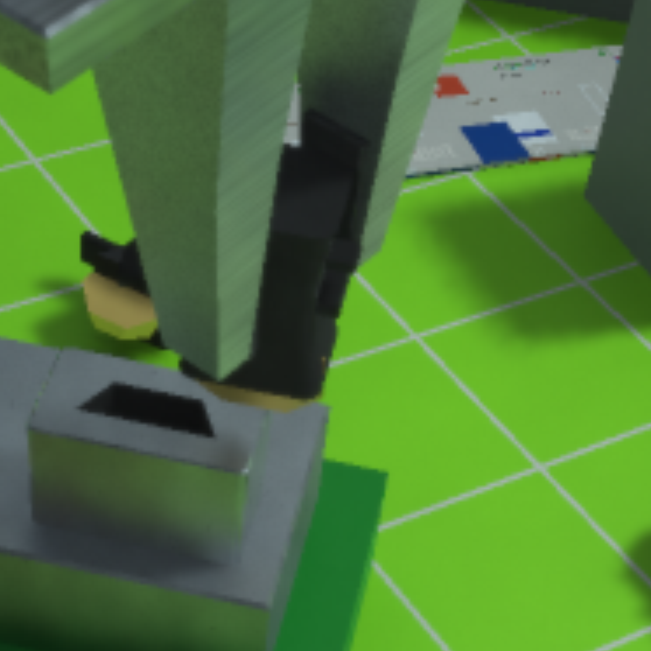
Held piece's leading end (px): (256, 398)
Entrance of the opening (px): (152, 407)
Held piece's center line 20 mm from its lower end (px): (262, 284)

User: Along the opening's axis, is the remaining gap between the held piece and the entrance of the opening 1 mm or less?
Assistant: No
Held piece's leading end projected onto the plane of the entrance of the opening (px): (253, 431)

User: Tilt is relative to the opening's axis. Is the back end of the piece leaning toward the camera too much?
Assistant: Yes

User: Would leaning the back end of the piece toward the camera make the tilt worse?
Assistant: Yes

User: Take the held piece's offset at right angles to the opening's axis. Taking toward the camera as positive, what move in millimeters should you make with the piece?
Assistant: -3.6 mm

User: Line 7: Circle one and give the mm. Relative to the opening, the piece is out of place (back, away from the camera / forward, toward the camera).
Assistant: Forward, toward the camera, 3.6 mm

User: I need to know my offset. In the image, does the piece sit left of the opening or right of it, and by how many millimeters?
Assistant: Right of it, 14.8 mm
